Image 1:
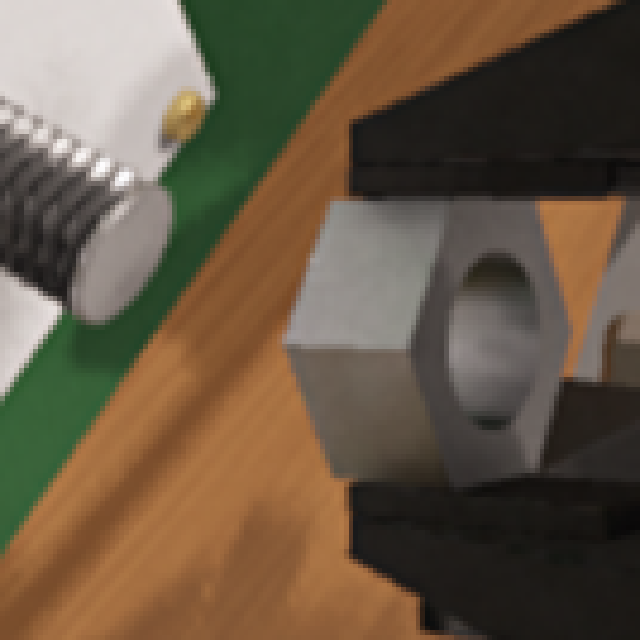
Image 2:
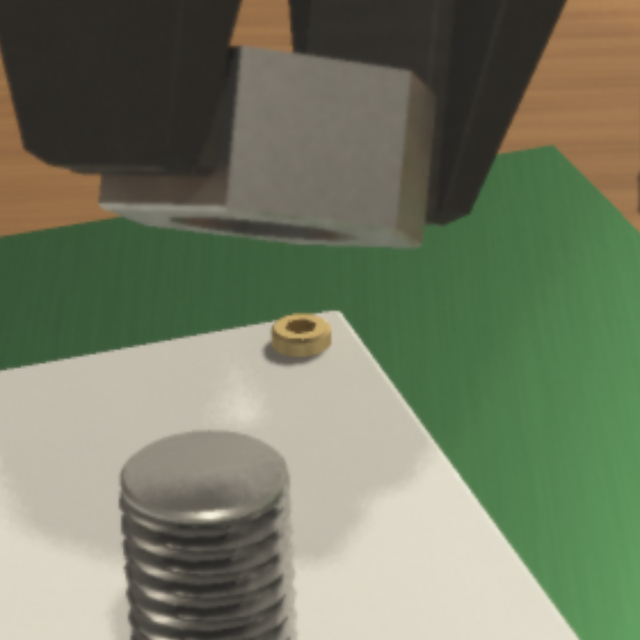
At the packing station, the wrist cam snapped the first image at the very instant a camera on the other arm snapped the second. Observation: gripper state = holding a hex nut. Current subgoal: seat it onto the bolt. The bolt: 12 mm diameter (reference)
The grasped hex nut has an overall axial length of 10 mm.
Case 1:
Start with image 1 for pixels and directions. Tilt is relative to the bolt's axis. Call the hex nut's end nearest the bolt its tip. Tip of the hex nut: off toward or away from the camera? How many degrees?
Away, 23°
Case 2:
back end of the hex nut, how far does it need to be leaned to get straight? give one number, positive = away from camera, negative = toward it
+23°
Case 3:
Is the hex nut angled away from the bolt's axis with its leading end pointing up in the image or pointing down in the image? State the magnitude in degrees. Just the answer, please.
Down, 22°
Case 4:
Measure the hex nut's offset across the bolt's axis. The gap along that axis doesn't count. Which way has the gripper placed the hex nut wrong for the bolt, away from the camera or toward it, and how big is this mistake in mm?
Away from the camera, 3.0 mm.
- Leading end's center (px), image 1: x=374, y=336
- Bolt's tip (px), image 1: x=127, y=257
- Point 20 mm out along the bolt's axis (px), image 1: x=354, y=389
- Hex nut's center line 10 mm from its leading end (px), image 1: x=494, y=340
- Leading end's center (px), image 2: x=263, y=228
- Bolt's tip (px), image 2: x=203, y=470
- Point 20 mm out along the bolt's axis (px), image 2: x=186, y=206
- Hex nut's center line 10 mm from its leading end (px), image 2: x=278, y=76
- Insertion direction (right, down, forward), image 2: [0.00, 0.87, 0.50]
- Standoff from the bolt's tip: 0.0185 m
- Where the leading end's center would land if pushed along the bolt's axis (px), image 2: x=275, y=472
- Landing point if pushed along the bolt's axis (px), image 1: x=168, y=219
